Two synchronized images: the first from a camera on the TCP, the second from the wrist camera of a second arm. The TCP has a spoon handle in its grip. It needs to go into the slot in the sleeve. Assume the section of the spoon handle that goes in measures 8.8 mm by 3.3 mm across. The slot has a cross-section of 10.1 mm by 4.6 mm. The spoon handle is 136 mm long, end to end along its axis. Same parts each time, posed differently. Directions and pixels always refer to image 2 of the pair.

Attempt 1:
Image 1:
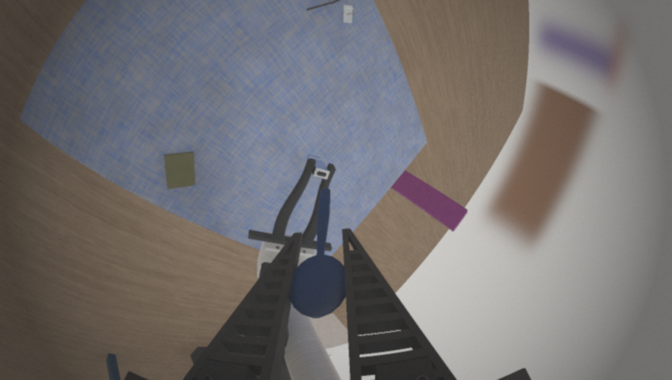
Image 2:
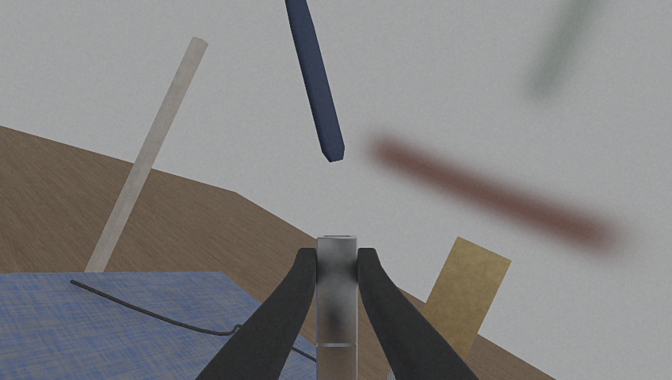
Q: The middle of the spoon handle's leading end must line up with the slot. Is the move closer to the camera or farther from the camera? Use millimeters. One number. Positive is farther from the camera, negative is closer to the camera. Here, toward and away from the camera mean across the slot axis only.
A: 4.4
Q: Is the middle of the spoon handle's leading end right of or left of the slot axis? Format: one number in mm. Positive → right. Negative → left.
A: -0.2

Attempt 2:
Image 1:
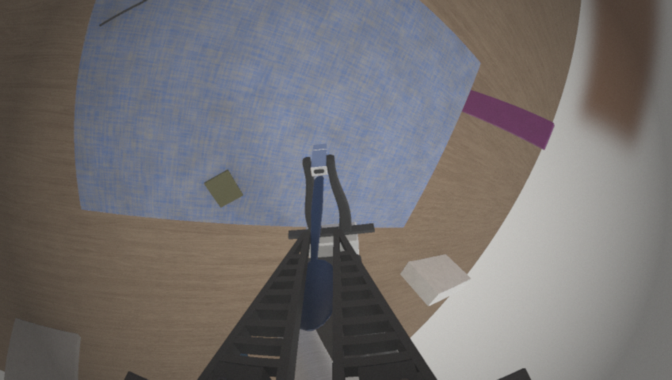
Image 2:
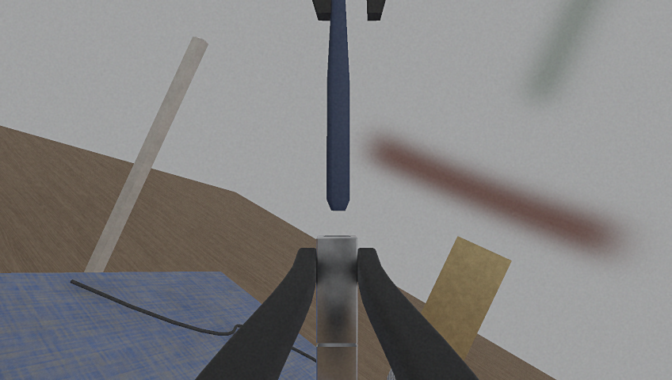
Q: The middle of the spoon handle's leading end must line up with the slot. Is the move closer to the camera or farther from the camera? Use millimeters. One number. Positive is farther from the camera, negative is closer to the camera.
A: 0.2
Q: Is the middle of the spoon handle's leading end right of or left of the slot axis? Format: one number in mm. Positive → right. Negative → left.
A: 0.5

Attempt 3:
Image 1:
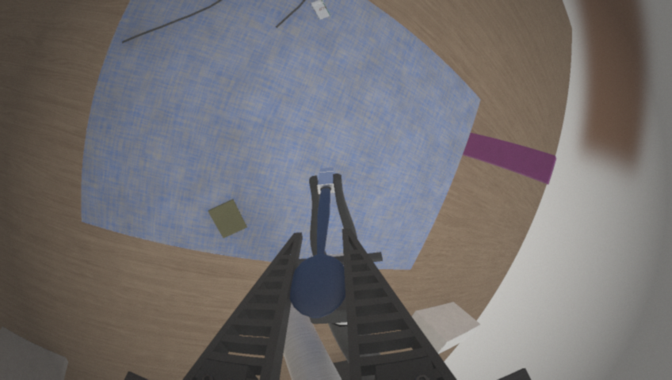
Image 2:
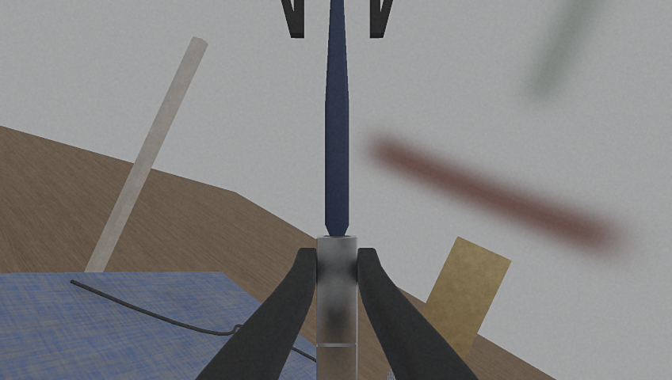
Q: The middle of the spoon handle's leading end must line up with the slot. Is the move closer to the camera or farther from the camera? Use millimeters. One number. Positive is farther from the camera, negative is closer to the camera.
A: 0.0
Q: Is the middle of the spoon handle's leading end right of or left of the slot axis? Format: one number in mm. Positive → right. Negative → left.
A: 0.0

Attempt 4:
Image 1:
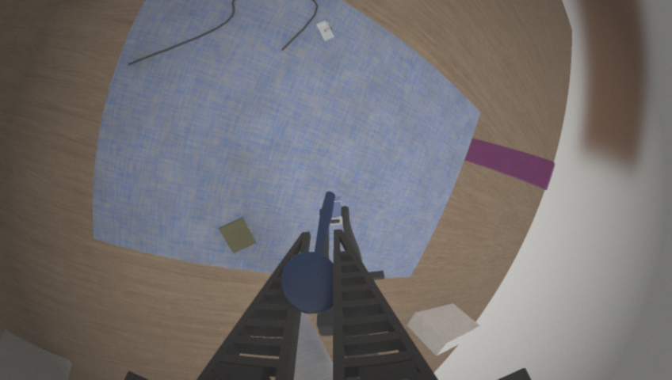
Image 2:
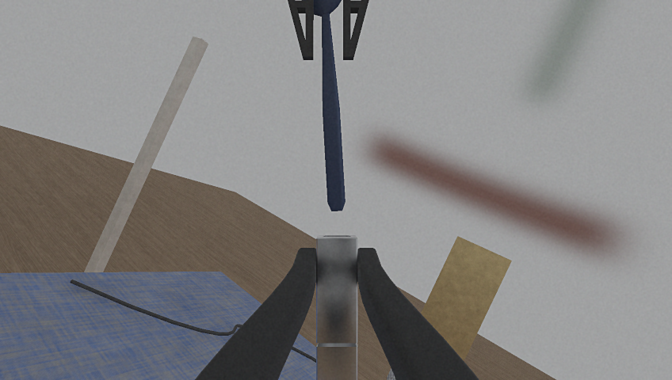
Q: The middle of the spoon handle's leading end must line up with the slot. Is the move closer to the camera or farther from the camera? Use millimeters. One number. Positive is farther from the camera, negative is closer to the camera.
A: -33.5
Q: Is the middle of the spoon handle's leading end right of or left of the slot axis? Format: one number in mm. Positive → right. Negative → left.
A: 0.0
